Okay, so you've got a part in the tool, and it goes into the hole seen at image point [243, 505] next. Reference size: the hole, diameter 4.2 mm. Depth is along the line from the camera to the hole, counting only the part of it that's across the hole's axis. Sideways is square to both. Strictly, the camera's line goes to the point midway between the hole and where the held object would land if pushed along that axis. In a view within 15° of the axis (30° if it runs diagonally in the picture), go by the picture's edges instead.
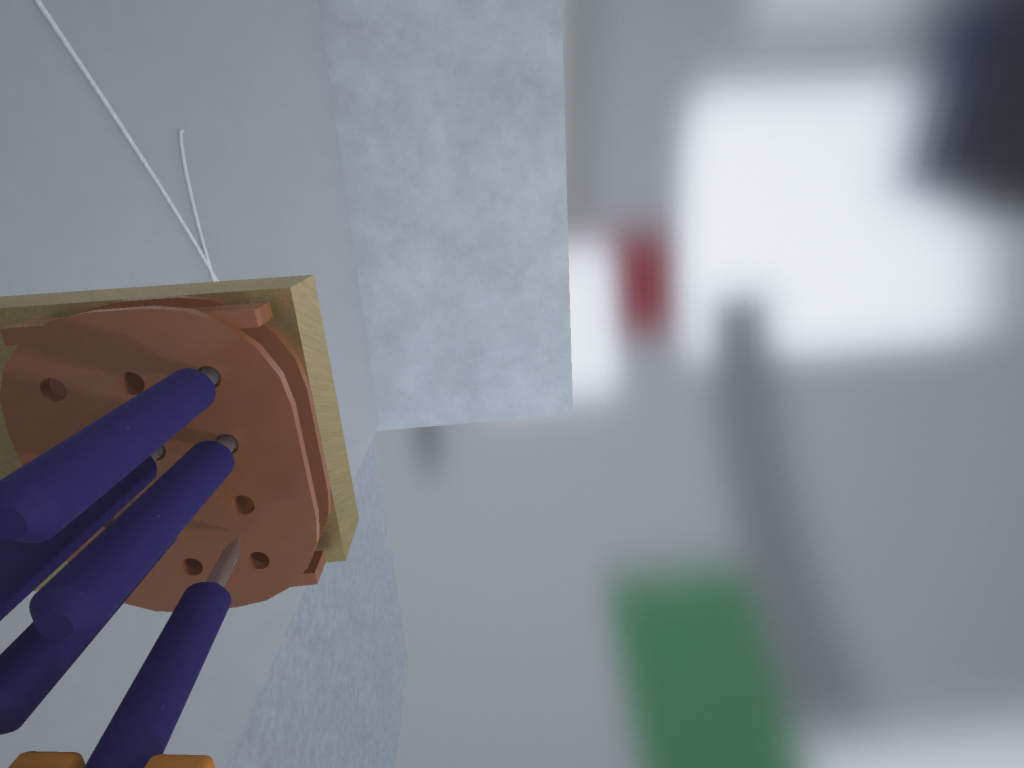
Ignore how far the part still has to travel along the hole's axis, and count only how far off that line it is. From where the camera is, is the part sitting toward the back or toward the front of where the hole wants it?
back
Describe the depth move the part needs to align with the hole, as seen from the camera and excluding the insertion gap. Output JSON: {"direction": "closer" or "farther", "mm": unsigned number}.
{"direction": "closer", "mm": 5.9}
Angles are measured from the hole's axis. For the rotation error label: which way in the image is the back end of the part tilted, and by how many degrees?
Right, 5°
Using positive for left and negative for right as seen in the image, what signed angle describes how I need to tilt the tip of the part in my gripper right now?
-5°
